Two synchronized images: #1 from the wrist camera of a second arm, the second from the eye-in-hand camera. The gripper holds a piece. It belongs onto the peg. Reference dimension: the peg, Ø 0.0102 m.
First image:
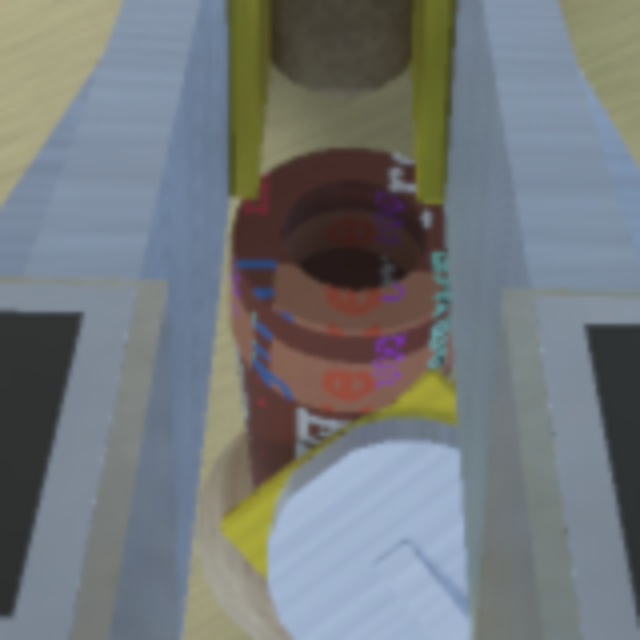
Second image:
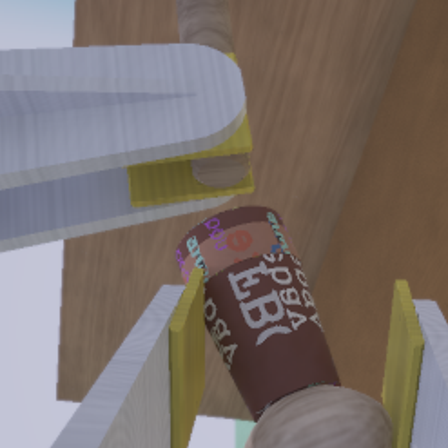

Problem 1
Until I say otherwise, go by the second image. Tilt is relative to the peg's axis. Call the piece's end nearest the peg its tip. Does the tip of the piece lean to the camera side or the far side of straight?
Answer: It leans to the camera side, by 2°.
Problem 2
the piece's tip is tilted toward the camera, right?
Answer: yes
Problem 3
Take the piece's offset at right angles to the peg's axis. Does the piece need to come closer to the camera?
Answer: No.
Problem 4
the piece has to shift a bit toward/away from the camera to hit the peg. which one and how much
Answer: away, 1.4 mm
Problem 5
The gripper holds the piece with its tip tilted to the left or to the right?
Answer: The tip is tilted to the left.
